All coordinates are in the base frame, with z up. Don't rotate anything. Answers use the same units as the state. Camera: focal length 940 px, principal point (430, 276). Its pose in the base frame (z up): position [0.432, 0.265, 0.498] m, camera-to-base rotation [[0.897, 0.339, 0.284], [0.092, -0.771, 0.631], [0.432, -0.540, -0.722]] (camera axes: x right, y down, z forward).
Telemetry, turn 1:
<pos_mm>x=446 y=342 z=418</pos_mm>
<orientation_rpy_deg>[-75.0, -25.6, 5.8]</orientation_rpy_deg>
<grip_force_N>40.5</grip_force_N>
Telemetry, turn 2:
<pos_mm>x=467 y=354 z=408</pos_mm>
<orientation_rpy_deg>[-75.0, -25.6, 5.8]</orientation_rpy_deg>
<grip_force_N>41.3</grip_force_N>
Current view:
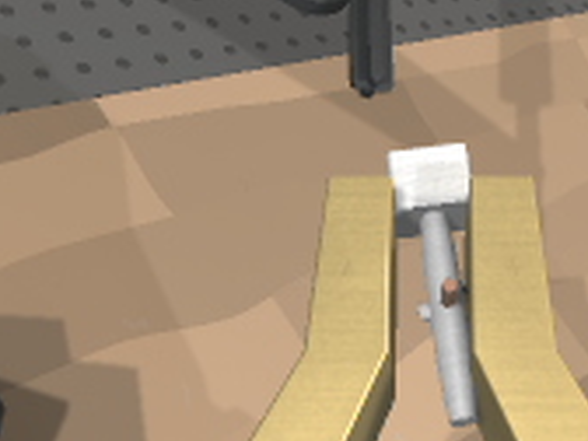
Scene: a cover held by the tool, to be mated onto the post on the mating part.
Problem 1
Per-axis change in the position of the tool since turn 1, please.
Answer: x=21 y=12 z=-10
